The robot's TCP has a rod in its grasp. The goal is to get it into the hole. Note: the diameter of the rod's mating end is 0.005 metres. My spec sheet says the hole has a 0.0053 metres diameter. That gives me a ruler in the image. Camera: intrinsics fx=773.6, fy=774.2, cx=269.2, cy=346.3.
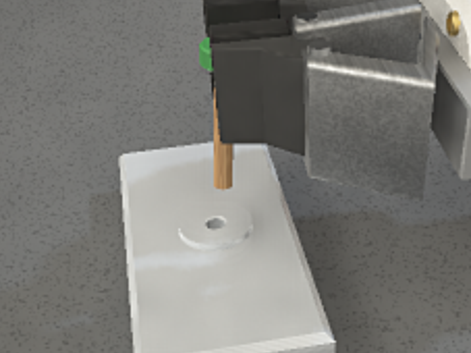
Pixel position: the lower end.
[222, 184]

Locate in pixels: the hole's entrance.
[215, 222]

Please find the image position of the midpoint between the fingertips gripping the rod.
[211, 69]

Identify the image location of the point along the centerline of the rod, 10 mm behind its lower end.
[223, 149]

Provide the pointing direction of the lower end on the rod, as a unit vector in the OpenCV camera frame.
[-0.05, 0.73, 0.68]

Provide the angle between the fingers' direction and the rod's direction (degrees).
84.3

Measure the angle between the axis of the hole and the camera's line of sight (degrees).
55.2

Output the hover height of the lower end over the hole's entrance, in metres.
0.012

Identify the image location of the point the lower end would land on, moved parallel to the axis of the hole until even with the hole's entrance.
[226, 222]

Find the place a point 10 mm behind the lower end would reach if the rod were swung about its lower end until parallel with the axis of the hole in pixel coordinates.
[219, 150]

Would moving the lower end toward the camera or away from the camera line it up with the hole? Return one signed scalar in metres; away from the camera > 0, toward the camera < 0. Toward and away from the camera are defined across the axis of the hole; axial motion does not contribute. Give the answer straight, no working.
0.001

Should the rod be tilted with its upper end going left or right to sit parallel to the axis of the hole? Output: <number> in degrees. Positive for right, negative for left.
-5.7

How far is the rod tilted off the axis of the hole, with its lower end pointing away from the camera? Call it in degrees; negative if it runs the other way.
-1.1

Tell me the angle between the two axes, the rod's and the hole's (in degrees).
5.8
